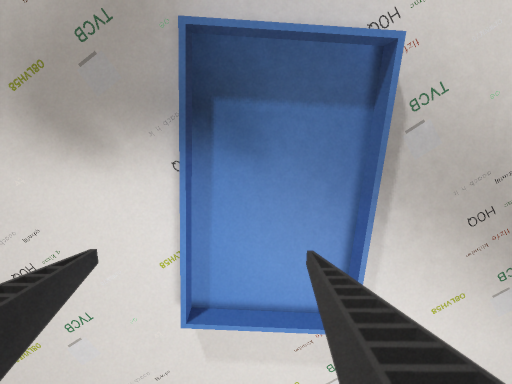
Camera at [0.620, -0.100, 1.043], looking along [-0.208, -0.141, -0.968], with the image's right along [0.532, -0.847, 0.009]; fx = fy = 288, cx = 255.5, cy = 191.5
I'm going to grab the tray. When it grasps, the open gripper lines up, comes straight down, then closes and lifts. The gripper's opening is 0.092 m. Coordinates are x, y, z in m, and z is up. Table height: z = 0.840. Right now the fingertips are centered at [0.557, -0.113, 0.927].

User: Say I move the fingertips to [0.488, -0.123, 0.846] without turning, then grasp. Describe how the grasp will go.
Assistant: It's held firmly, and lifts cleanly.

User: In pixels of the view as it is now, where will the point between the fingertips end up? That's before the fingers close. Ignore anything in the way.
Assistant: [188, 284]
